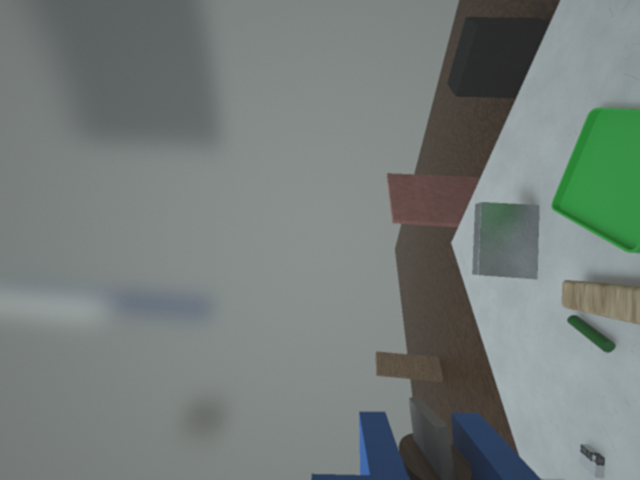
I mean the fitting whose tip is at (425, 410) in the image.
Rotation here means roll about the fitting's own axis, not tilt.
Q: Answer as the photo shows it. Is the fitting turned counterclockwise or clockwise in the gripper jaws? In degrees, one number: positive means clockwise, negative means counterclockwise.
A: -4
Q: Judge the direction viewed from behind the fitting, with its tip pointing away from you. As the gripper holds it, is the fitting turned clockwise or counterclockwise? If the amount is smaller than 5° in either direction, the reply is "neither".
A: neither
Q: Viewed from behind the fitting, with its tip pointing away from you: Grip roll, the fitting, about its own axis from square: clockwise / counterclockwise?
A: clockwise
